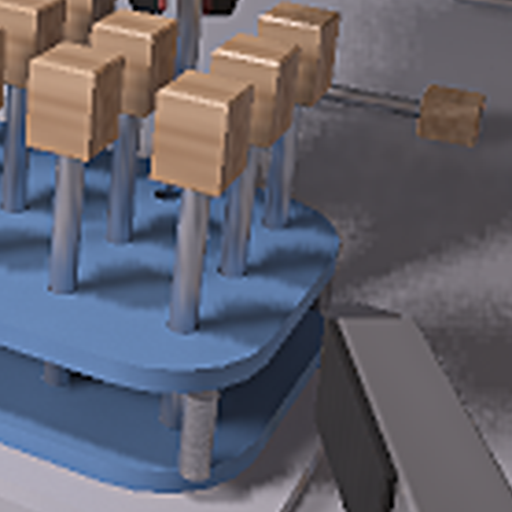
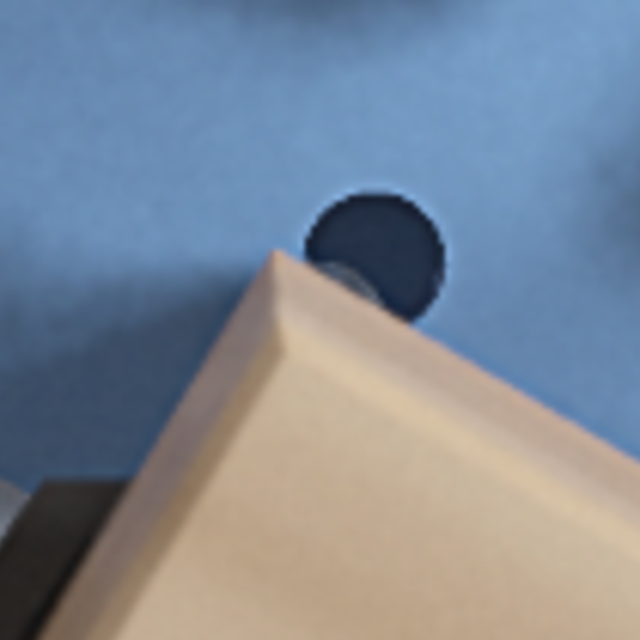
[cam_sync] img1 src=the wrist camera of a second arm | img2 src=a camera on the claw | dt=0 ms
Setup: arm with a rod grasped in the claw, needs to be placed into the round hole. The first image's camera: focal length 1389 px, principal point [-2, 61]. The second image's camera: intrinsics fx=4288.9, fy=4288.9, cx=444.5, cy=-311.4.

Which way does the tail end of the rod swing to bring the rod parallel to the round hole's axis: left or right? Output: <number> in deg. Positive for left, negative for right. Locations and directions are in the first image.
-1
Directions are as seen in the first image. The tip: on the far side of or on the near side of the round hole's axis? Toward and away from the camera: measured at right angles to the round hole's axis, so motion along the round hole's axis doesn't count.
Far side
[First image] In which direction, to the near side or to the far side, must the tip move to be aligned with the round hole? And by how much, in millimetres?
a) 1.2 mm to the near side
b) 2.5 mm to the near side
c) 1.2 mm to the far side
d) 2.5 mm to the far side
b
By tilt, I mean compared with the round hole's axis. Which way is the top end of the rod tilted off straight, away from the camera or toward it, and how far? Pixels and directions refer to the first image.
Toward the camera, 4 degrees
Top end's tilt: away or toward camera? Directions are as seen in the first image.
toward
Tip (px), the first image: [175, 189]
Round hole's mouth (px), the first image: [167, 194]
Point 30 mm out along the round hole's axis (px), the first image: [180, 48]
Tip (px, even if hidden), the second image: [318, 326]
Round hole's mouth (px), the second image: [374, 262]
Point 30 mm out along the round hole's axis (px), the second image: [374, 456]
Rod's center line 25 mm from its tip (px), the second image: [334, 433]
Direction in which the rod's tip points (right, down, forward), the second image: [-0.05, 0.02, 1.00]
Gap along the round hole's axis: 0.3 mm
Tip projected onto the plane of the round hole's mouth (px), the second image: [318, 324]
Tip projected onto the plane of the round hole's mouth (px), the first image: [175, 190]
